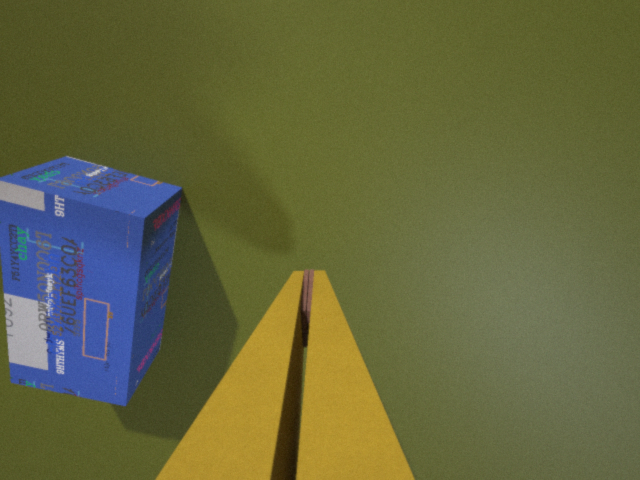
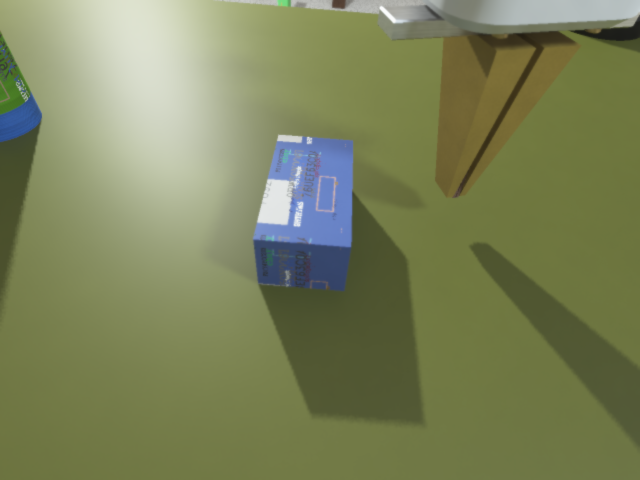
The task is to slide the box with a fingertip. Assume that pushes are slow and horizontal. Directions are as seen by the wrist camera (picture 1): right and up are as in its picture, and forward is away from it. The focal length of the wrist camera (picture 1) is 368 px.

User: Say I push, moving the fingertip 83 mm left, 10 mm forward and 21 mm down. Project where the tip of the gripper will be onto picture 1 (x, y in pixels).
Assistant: (74, 342)

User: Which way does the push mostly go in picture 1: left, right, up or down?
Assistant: left

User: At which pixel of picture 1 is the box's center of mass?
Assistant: (97, 284)

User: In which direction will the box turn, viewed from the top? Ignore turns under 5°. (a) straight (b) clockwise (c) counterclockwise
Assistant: b
